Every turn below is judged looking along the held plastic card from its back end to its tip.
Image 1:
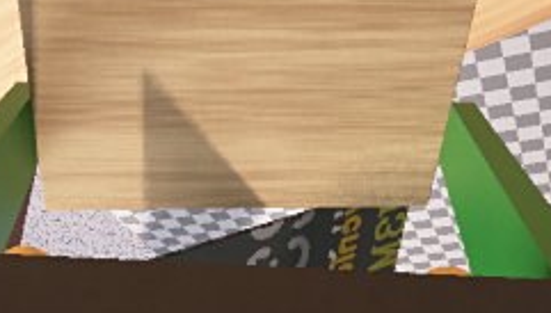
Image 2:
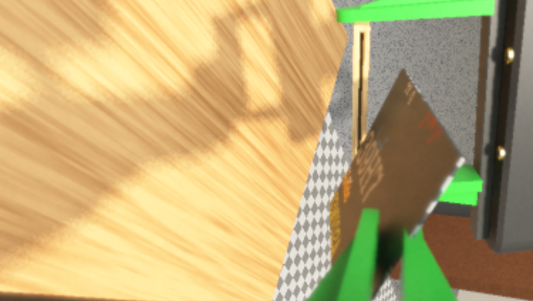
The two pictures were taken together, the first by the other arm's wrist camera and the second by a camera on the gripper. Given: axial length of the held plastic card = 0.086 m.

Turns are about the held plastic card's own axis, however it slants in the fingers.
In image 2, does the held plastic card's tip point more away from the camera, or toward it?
Away

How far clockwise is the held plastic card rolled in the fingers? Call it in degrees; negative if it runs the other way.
26
